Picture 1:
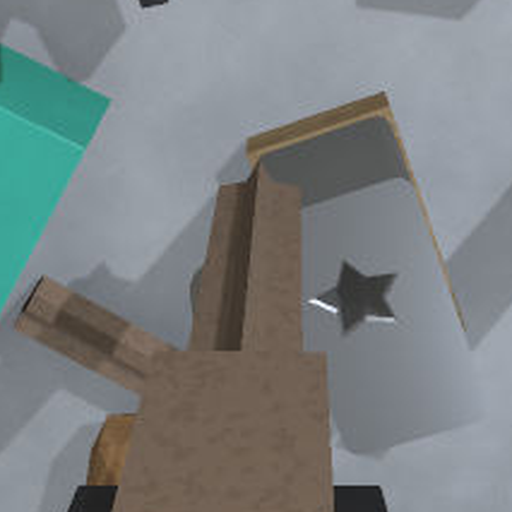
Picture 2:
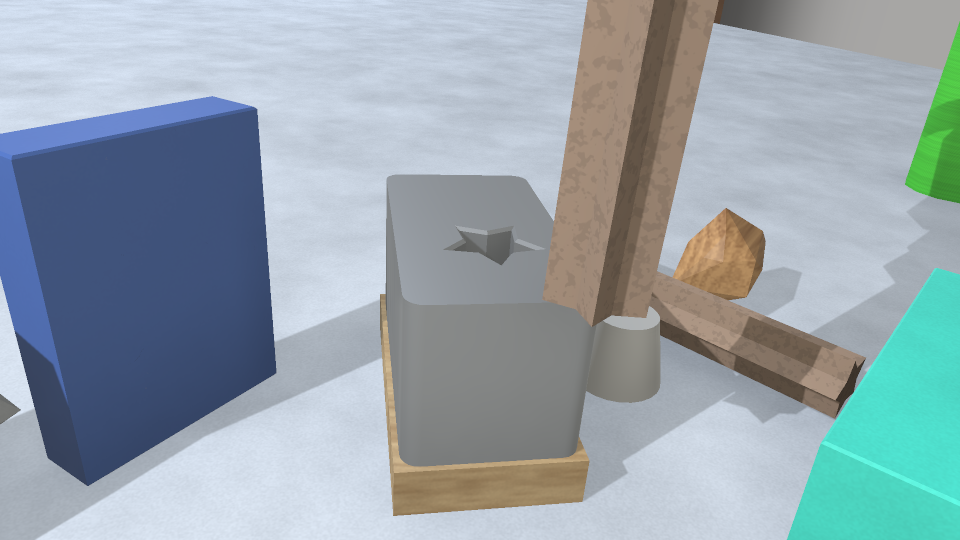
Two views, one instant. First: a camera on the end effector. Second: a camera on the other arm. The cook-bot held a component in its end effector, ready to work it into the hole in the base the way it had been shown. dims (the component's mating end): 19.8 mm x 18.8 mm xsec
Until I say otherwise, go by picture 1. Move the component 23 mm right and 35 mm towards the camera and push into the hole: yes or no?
No. That move goes the wrong way. Roll the component 20.4 degrees counterclockwise, as seen from its back end. Move the component 23 mm right and 35 mm away from the camera. Then slide it straight in.

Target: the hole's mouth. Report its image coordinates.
[357, 299]

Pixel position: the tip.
[259, 198]

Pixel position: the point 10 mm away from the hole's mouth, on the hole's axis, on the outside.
[361, 322]

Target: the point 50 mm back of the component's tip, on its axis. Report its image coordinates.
[248, 324]

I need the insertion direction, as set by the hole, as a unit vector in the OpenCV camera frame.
[0.00, -0.36, 0.93]

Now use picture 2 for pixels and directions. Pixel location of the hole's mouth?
[492, 242]

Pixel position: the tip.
[594, 301]

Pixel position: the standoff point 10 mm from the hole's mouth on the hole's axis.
[495, 203]

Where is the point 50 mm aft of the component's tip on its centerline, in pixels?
[645, 31]

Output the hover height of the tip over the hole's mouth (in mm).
5 mm

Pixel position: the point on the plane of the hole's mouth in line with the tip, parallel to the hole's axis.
[591, 323]

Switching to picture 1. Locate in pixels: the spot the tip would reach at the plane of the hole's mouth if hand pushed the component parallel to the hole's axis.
[260, 189]

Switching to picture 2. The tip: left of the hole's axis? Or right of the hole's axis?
Right

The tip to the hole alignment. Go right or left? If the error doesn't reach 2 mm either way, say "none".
Left
